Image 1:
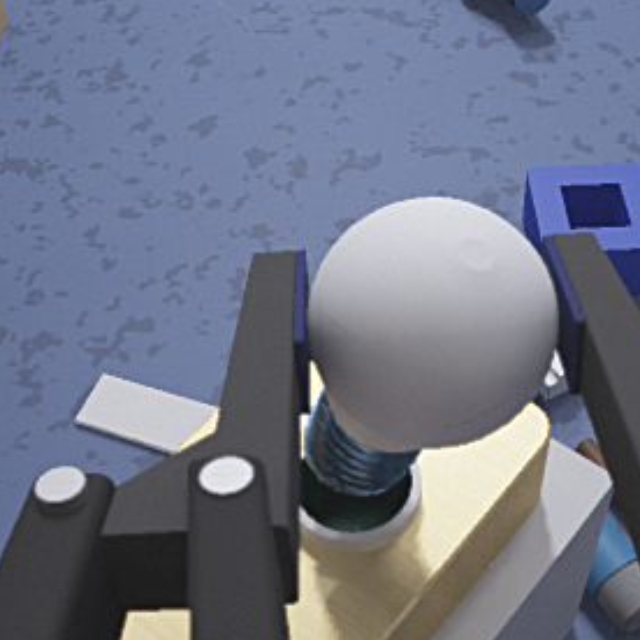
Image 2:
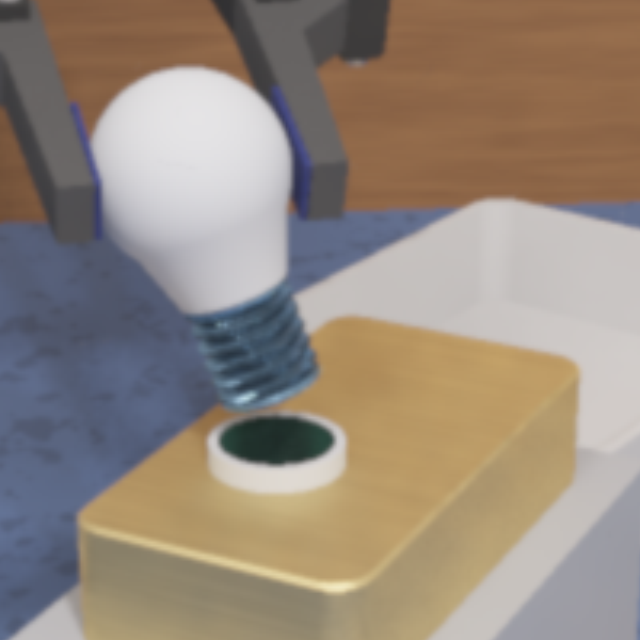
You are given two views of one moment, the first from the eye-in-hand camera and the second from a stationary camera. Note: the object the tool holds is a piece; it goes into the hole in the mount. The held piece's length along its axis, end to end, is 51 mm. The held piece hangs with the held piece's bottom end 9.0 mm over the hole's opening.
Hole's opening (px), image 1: (353, 480)
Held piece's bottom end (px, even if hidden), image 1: (355, 446)
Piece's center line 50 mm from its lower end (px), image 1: (474, 258)
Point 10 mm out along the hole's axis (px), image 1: (349, 445)
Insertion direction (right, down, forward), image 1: [-0.01, 0.64, 0.77]
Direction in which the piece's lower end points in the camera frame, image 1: [-0.32, 0.50, 0.80]
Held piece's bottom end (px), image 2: (271, 389)
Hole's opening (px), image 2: (276, 440)
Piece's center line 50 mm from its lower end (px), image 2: (155, 82)
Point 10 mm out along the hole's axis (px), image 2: (276, 381)
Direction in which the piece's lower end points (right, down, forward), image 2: [0.33, 0.87, 0.36]
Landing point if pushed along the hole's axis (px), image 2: (272, 442)
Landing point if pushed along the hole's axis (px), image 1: (358, 477)

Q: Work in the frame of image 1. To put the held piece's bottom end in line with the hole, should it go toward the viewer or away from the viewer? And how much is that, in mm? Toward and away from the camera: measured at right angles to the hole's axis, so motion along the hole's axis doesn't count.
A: 0 mm

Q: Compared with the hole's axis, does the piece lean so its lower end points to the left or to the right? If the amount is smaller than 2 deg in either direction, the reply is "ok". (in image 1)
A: Left

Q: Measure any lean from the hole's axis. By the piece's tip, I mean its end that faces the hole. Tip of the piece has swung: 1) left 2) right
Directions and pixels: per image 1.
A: 1

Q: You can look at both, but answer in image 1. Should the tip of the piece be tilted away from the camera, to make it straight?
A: No

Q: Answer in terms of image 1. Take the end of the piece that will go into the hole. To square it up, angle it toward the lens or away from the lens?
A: Toward the lens

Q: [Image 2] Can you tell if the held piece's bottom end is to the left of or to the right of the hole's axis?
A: Left

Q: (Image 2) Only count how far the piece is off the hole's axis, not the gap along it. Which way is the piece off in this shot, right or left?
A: It's off to the left.

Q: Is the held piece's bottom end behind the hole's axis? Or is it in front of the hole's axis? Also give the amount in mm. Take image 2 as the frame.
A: In front, 1 mm
